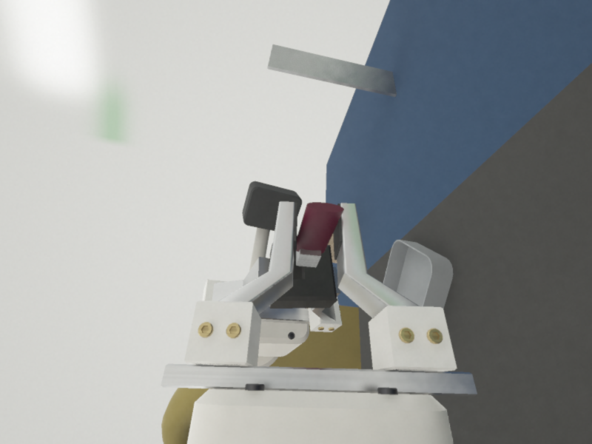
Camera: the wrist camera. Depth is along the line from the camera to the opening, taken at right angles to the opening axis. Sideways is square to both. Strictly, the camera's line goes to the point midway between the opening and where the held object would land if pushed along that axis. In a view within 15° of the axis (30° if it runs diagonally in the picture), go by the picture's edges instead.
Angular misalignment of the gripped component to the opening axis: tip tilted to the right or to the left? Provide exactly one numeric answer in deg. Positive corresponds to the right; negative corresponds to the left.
3
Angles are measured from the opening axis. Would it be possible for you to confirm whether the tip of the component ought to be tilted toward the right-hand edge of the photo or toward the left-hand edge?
It ought to be tilted toward the left-hand edge.
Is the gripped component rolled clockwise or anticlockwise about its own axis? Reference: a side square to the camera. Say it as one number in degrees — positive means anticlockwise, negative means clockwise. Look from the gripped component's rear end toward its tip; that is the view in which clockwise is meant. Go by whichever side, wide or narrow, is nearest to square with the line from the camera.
19
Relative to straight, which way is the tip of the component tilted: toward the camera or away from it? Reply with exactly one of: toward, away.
toward
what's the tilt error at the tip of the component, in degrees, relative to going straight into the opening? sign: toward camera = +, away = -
+6°
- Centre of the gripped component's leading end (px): x=305, y=258
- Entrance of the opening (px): x=294, y=269
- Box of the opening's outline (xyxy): [284, 260, 305, 279]
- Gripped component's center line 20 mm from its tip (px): x=315, y=232
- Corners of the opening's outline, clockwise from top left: x=284, y=260, x=303, y=260, x=305, y=279, x=285, y=279
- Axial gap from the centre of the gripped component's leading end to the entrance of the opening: 18.9 mm
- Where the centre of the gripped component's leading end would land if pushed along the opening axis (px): x=298, y=273
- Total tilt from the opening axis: 6°
